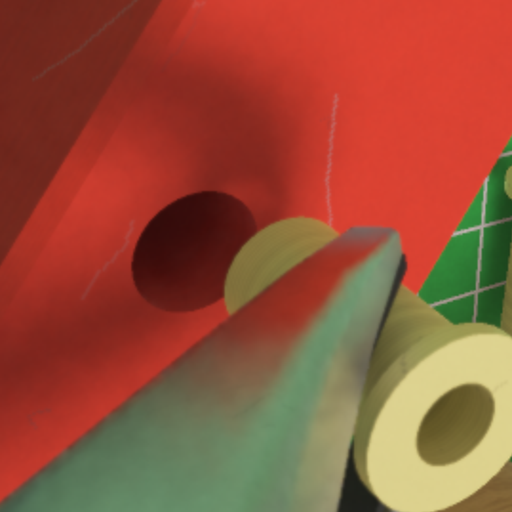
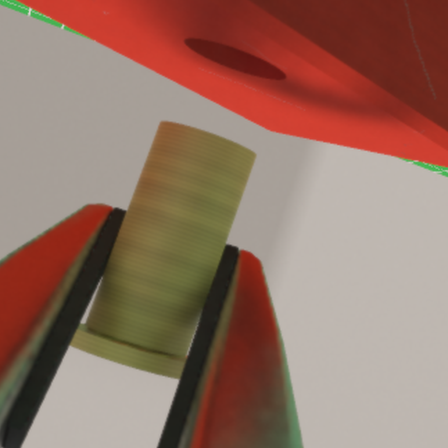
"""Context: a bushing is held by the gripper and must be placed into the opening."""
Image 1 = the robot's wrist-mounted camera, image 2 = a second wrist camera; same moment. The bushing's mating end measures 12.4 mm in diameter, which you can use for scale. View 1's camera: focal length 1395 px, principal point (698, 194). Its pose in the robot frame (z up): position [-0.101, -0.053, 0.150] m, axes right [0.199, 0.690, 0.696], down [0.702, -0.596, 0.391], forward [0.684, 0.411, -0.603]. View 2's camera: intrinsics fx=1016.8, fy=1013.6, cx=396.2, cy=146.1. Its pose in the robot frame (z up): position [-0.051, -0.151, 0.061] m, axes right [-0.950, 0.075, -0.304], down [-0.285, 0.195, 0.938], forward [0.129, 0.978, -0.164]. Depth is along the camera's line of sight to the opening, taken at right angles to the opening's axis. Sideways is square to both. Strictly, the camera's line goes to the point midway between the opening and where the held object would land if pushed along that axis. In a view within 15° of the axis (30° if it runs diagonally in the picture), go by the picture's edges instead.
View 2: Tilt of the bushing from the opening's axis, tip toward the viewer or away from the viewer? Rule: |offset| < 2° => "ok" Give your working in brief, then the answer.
If it were straight, the bushing would be seen about 84° from end-on
It's seen about 83° from end-on
Its rear end leans 84 - 83 = 1° toward the viewer, so its tip points away from the viewer
=> ok
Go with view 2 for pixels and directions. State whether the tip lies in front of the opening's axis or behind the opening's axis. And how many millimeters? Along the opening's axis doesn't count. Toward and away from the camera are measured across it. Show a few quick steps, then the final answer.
View 2: tip at (208, 139), opening at (235, 59)
View 1: tip at (286, 277), opening at (196, 252)
Let g be the gap along the axis, d the offset away from view 2's camera, and s the offset to the right in view 2
s ≈ 0.2 mm
In view 2 it looks 10.4 mm out along the axis: 0.98 g + 0.19 d = 10.4
In view 1 it looks -3.7 mm across the axis (down is positive): -0.87 d - 0.5 s = -3.7
Solving: g = 9.8 mm, d = 4.1 mm
=> 4.1 mm behind
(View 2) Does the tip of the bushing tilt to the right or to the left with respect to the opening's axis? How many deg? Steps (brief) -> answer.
Tip at (208, 139)
20 mm back along its center line: (152, 295)
If it were straight, that would be at (152, 295)
The difference has a component of 0.5 px to the left
At about 8.49 px/mm, that's 0.5 / 8.49 = 0.1 mm
Its rear end leans asin(0.1 / 20) = 0° that way
=> 0°
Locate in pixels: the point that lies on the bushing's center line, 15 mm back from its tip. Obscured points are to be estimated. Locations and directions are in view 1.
(371, 351)
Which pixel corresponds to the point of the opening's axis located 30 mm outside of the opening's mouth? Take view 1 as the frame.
(367, 400)
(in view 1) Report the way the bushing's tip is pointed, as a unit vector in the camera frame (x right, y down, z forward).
[-0.68, -0.40, 0.61]
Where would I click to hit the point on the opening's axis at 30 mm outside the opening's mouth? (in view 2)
(149, 298)
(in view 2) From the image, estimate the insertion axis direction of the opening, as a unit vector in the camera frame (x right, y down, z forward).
[0.30, -0.94, 0.16]
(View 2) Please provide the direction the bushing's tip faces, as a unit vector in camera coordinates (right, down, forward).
[0.30, -0.94, 0.18]
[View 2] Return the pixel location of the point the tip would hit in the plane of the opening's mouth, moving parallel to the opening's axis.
(234, 66)
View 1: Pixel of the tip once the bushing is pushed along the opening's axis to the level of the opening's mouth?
(235, 234)
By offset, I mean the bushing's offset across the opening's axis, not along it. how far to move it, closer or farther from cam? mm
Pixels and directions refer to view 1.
closer, 1.9 mm
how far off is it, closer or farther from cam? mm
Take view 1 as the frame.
farther, 1.9 mm
